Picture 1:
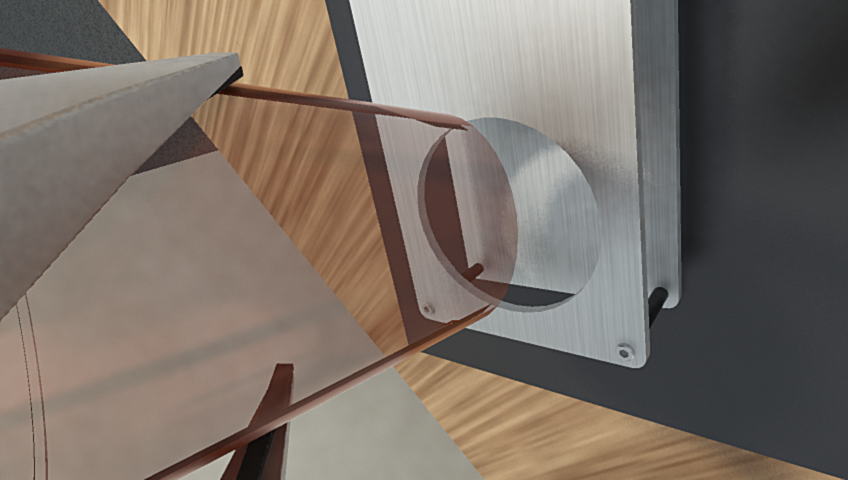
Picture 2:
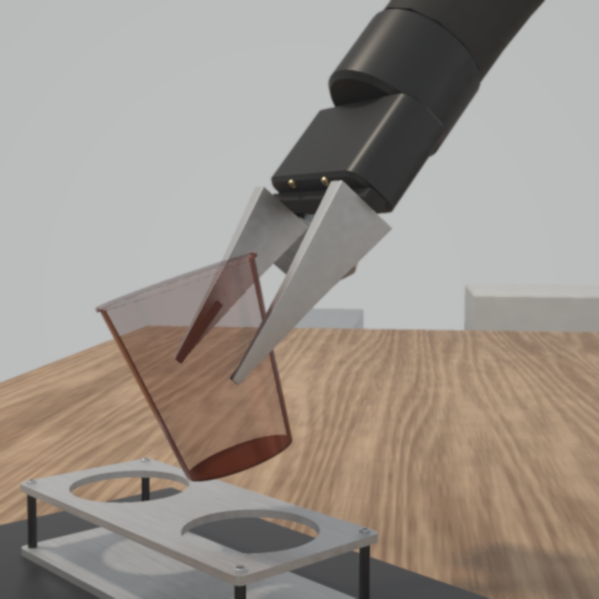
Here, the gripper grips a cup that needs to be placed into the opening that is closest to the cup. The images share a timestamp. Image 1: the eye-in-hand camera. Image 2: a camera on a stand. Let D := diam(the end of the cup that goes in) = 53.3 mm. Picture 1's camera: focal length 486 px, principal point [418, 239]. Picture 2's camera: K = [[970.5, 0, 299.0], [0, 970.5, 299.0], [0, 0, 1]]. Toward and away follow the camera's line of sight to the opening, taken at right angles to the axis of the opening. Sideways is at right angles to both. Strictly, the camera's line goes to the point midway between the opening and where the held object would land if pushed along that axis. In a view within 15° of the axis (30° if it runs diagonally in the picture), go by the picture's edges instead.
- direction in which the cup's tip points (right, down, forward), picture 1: [0.82, -0.16, 0.55]
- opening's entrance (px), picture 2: [250, 529]
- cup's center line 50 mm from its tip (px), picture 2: [204, 359]
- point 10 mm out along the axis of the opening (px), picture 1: [480, 233]
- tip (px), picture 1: [441, 221]
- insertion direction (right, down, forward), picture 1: [0.62, -0.39, 0.68]
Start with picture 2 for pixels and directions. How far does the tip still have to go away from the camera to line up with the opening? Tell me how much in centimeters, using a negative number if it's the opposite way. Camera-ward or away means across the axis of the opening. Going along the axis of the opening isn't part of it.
-1.21
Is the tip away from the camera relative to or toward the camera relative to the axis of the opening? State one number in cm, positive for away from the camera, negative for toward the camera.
1.21
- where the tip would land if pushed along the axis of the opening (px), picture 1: [503, 183]
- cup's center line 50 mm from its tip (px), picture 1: [241, 256]
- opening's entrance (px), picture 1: [497, 221]
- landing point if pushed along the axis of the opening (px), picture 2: [240, 522]
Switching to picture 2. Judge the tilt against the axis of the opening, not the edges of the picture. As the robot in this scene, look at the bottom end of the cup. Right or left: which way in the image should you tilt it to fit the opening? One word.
left
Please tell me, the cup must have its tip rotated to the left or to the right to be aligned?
To the left.
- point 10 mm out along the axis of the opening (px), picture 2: [250, 508]
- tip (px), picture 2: [239, 457]
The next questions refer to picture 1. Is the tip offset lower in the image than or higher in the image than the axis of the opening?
higher
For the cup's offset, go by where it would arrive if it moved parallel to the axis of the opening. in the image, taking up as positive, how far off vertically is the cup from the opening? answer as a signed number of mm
+8.9 mm
